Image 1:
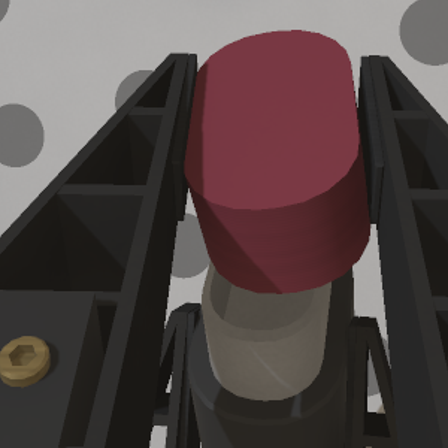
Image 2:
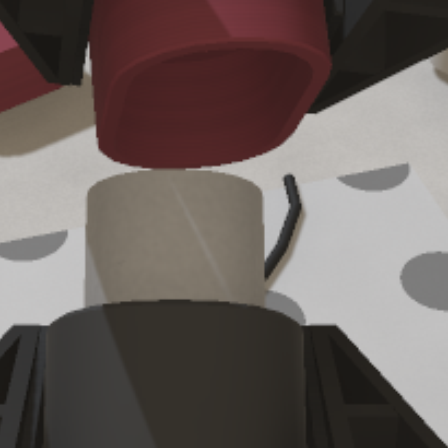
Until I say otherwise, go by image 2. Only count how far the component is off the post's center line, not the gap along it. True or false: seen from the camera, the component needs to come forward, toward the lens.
True

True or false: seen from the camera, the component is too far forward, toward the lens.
False

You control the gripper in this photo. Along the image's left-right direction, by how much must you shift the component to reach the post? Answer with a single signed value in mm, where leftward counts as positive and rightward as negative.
+3.7 mm

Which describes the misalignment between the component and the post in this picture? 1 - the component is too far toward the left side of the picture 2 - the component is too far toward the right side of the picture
2

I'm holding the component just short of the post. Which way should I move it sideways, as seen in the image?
Left.

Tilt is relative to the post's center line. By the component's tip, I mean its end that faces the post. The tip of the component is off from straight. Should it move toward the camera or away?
toward

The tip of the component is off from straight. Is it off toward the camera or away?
away

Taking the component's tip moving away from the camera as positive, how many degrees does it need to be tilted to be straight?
-2°

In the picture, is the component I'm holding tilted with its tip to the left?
No
